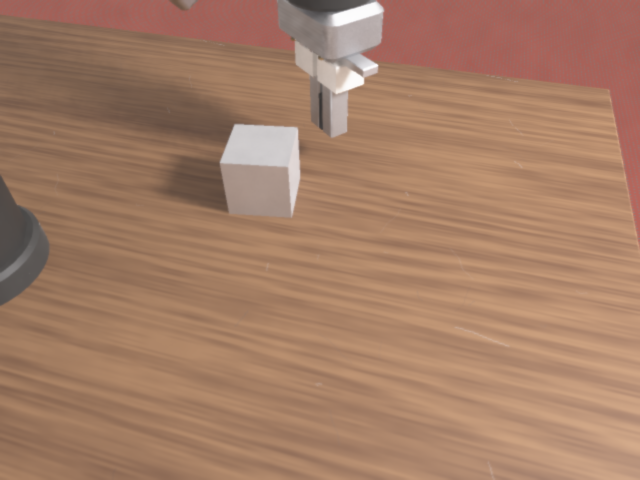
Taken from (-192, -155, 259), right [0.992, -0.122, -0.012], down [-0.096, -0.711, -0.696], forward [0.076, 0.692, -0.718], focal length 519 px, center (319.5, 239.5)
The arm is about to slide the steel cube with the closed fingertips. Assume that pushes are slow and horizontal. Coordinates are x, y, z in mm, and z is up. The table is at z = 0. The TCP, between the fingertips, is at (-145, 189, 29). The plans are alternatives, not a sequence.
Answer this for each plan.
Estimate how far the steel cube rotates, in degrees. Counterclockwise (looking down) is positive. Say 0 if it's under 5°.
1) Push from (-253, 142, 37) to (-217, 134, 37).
29
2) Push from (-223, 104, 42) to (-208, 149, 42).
-47
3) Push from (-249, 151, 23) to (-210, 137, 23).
38
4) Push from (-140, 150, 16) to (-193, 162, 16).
43
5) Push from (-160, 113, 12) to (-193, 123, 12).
-33
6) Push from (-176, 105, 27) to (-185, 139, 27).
24
